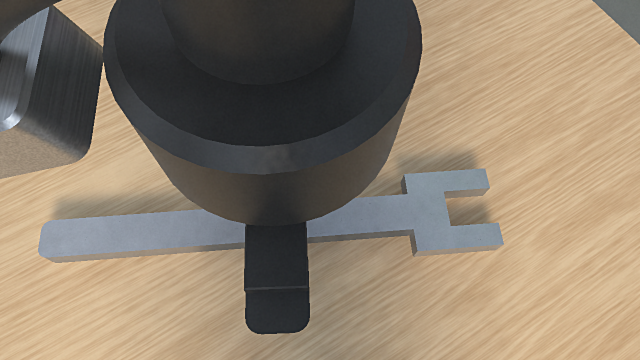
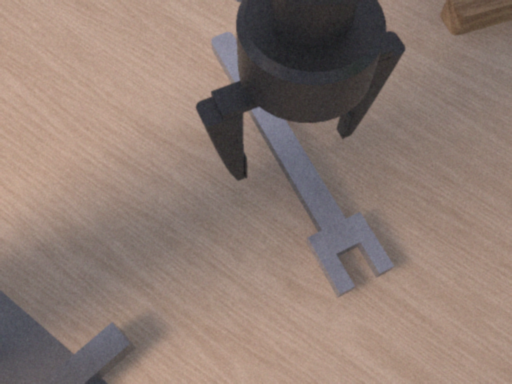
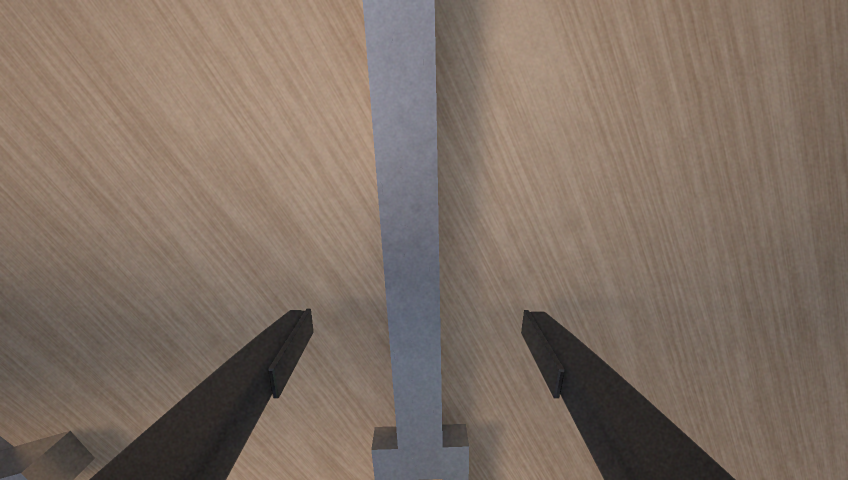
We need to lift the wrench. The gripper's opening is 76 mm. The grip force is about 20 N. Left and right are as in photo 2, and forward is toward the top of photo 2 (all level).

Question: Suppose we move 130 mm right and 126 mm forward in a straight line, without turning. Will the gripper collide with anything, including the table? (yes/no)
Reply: yes
